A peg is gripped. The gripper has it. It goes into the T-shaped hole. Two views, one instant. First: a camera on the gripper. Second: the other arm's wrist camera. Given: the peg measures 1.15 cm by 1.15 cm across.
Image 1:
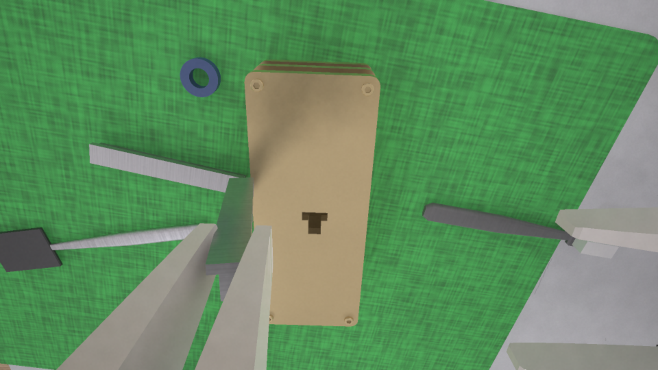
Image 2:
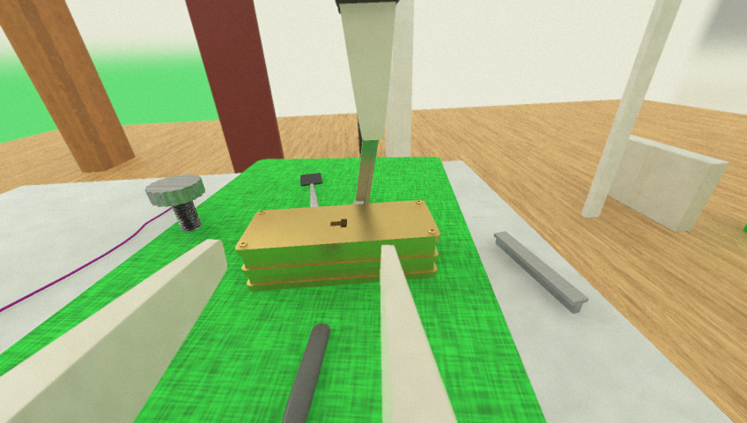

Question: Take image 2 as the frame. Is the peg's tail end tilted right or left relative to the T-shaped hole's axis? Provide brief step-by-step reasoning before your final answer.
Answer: Tip at [362, 199]
50 mm back along its center line: [369, 149]
If it were straight, that would be at [358, 144]
The difference has a component of 9.7 px right
At about 1.24 px/mm, that's 9.7 / 1.24 = 7.8 mm
Its tail end leans asin(7.8 / 50) = 9° that way, so its tip points left
Final answer: right

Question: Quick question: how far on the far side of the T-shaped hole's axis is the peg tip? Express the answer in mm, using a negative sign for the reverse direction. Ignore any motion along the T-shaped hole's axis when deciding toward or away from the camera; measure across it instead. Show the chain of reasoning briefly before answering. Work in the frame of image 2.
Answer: Image 2: tip at [362, 199], T-shaped hole at [338, 223]
Image 1: tip at [242, 189], T-shaped hole at [314, 223]
Let g be the gap along the axis, d the offset away from image 2's camera, and s the offset to the right in image 2
s ≈ 21.3 mm
In image 2 it looks 18.7 mm out along the axis: 0.86 g + 0.5 d - 0.03 s = 18.7
In image 1 it looks -36.4 mm across the axis (right is positive): -1.0 d - 0.09 s = -36.4
Solving: g = 2.4 mm, d = 34.5 mm
Final answer: +34.5

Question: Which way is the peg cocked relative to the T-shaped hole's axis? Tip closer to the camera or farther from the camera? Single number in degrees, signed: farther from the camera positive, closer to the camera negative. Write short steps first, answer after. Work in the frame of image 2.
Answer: If it were straight, the peg would be seen about 64° from end-on
It's seen about 54° from end-on
Its tail end leans 64 - 54 = 10° closer to the camera, so its tip points farther from the camera
Final answer: +10

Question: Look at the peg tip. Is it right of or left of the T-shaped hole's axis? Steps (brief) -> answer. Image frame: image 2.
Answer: Tip at [362, 199], T-shaped hole at [338, 223]
Gap along the axis ≈ 2.1 mm
Pushed straight in, it lands at [362, 201]
Its miss has a component of 25.2 px right
Scale that way ≈ 1.18 px/mm
Offset = 25.2 / 1.18 = 21.4 mm
Final answer: right
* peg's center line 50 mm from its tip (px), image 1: [236, 230]
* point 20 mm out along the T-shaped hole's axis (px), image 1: [312, 246]
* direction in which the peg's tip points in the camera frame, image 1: [-0.18, -0.29, 0.94]
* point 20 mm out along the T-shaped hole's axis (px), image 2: [336, 200]
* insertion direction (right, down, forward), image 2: [0.04, 0.88, 0.48]
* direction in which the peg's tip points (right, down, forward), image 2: [-0.14, 0.78, 0.61]
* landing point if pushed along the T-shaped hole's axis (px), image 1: [243, 187]

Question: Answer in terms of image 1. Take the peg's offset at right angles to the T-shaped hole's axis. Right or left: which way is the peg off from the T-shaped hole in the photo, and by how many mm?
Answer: Left, 39.2 mm
